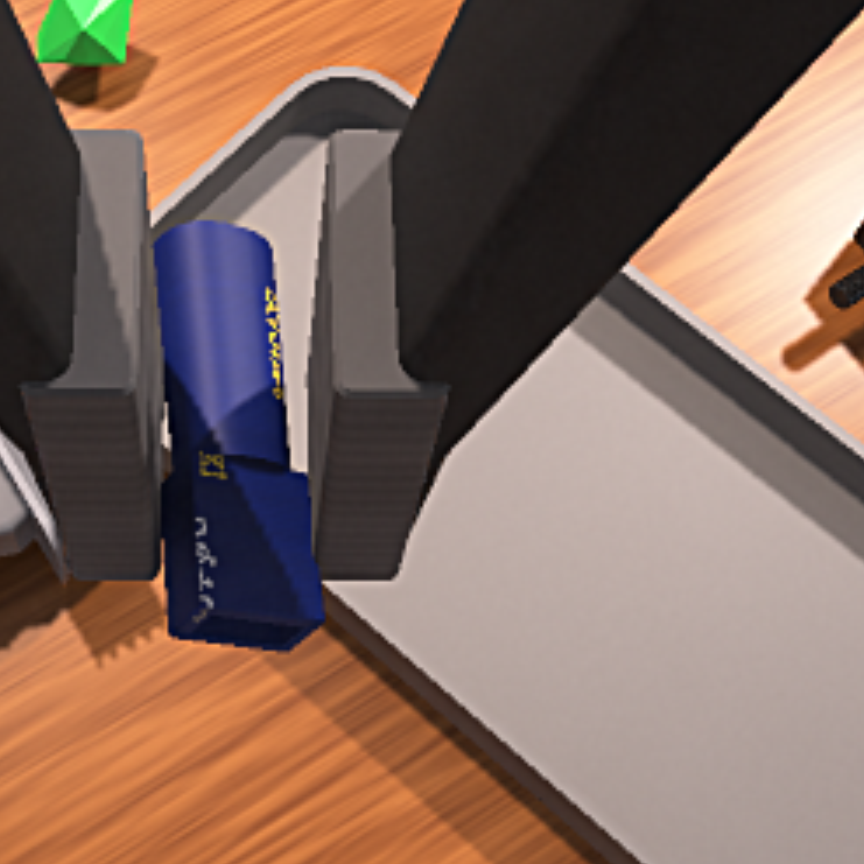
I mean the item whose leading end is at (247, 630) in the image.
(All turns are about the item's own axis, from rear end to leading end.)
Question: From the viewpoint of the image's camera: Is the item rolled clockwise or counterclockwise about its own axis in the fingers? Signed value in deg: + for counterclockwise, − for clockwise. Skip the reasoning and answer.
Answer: -27
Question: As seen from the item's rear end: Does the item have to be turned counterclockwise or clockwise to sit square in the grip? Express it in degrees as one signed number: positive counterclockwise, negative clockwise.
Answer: -27
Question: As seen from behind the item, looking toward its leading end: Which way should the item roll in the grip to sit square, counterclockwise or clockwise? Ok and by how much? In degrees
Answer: 27° clockwise
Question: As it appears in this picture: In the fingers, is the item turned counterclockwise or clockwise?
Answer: Clockwise
